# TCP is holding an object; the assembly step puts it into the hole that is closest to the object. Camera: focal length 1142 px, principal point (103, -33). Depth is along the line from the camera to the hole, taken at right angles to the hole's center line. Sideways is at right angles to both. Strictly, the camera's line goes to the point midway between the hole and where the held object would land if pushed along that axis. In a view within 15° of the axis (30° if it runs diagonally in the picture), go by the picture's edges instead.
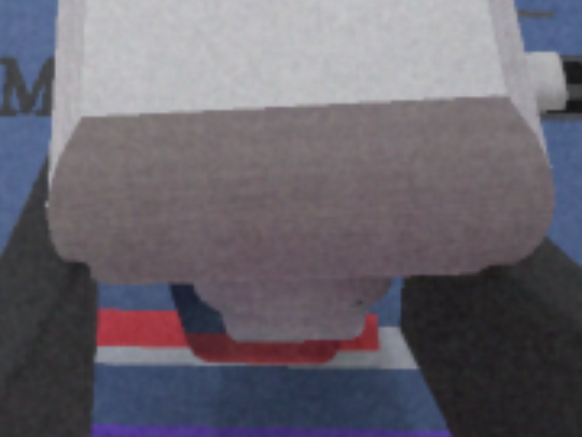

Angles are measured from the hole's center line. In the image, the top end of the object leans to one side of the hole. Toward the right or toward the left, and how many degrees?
Toward the left, 7°
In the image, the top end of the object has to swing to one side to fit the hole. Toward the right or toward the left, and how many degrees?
Toward the right, 7°
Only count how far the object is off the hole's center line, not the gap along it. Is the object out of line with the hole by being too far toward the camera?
No
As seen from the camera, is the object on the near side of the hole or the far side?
far
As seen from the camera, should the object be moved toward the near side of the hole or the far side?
near
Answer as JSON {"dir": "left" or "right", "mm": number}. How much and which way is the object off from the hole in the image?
{"dir": "right", "mm": 3}
